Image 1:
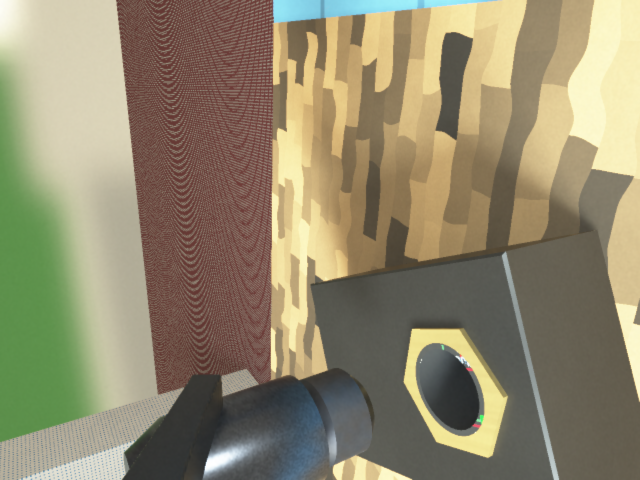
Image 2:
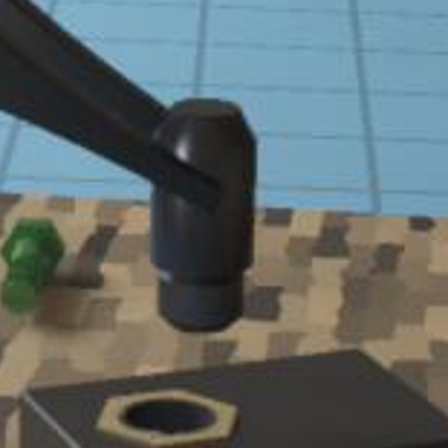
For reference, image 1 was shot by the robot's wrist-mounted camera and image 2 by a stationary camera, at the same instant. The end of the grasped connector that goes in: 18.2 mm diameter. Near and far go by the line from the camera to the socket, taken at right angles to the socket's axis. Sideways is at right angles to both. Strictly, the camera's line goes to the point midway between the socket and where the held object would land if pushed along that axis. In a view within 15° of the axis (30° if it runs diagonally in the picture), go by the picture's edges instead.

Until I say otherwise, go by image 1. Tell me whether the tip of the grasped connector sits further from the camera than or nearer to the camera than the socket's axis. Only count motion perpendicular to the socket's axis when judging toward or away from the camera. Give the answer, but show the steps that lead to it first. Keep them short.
Image 1: leading end at (357, 405), socket at (447, 388)
Image 2: leading end at (200, 324), socket at (167, 416)
Let g be the gap along the axis, d the offset away from image 1's camera, and s the offset downward in image 1
s ≈ -3.9 mm
In image 1 it looks 19.5 mm out along the axis: 0.78 g + 0.63 d + 0.01 s = 19.5
In image 2 it looks 6.4 mm across the axis (right is positive): 0.74 d - 0.67 s = 6.4
Solving: g = 20.9 mm, d = 5.1 mm
Answer: further

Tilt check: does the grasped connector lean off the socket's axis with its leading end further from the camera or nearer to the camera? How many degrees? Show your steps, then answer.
Leading end at (357, 405)
30 mm back along its center line: (227, 456)
If it were straight, that would be at (227, 455)
The difference has a component of 0.3 px further from the camera
At about 1.34 px/mm, that's 0.3 / 1.34 = 0.2 mm
Its rear end leans asin(0.2 / 30) = 0° that way
Answer: 0 deg
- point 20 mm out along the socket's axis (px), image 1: (378, 417)
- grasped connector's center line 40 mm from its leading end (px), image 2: (205, 140)
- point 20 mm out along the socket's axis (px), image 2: (169, 328)
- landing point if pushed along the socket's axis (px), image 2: (197, 416)
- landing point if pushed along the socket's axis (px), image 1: (427, 377)
